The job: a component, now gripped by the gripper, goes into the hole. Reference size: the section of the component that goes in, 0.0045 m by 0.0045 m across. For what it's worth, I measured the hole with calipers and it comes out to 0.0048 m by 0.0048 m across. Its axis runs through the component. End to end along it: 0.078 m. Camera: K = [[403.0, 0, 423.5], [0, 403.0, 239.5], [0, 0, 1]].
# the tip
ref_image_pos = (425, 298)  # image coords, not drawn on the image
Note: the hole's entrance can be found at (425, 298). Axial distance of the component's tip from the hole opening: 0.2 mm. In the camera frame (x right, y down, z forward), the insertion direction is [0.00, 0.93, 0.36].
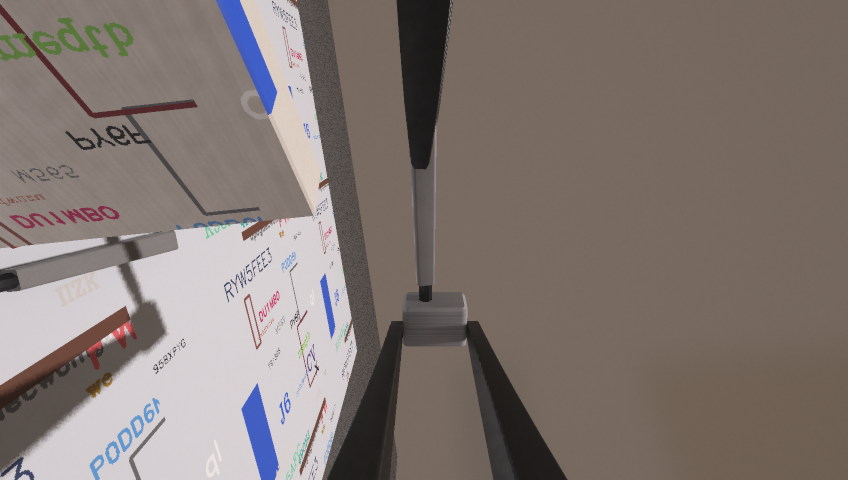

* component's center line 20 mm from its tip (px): (424, 249)
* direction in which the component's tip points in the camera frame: [0.02, 0.92, 0.39]
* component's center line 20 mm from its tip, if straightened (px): (425, 248)
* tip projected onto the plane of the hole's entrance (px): (425, 298)
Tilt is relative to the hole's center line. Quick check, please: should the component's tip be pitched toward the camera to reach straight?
Yes
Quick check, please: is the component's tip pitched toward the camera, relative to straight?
No
